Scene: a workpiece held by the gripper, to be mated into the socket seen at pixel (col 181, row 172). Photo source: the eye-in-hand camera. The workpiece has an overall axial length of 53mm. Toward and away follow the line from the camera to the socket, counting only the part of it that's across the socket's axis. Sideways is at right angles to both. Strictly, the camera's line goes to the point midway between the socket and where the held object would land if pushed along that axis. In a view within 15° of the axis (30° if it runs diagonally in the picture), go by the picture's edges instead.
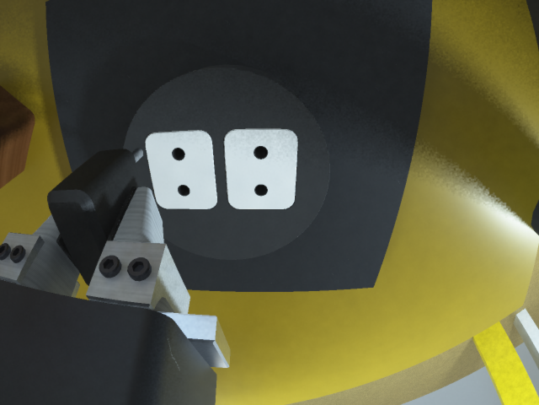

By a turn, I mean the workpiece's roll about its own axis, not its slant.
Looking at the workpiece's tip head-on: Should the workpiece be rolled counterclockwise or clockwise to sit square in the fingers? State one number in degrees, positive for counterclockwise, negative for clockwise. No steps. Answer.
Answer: 1

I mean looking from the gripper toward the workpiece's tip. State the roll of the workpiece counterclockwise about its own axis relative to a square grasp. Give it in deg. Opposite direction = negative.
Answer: 1
